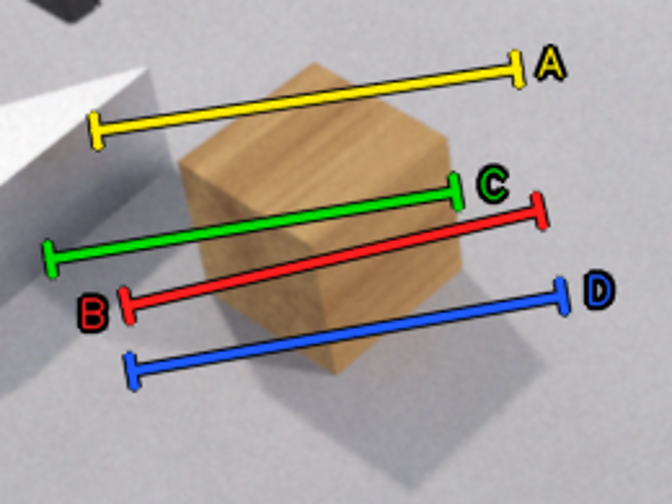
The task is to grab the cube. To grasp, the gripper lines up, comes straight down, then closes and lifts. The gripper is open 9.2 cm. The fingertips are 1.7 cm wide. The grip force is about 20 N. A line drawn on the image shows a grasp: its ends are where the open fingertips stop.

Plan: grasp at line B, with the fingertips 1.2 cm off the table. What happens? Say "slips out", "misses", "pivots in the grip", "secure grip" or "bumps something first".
secure grip
